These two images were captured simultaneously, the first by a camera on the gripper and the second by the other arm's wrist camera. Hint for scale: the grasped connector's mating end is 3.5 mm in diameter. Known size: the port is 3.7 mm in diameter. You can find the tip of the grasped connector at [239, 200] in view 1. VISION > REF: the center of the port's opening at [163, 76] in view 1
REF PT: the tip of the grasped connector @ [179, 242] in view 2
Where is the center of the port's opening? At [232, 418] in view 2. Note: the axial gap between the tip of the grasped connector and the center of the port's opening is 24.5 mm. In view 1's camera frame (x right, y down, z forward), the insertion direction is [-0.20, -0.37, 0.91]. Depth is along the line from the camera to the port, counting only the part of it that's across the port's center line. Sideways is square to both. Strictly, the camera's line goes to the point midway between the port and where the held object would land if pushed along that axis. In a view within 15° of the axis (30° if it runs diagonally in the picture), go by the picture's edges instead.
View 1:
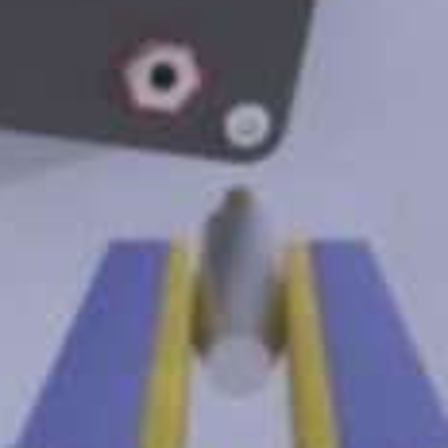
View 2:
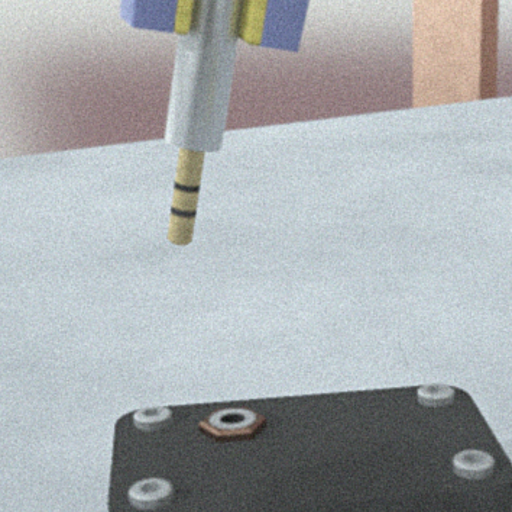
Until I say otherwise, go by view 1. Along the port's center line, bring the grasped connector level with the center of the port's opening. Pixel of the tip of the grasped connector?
[199, 132]
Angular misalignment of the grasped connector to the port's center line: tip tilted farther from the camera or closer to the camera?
Farther
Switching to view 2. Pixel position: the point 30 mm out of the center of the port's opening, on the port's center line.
[219, 213]
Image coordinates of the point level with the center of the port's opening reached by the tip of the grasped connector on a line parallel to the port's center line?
[191, 404]
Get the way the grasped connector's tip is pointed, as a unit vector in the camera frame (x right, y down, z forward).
[-0.19, 0.91, 0.36]
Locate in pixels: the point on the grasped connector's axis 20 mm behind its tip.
[199, 99]
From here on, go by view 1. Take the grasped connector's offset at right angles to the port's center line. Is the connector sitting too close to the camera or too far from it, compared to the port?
Too far
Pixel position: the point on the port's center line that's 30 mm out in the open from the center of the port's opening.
[208, 154]
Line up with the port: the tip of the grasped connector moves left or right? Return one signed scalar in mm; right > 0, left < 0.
-0.3
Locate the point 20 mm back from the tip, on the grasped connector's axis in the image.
[239, 260]
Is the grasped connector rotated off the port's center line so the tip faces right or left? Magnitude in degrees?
8° right
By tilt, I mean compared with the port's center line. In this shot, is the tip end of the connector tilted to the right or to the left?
It's tilted to the right.
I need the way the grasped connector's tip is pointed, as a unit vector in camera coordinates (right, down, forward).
[0.00, -0.31, 0.95]
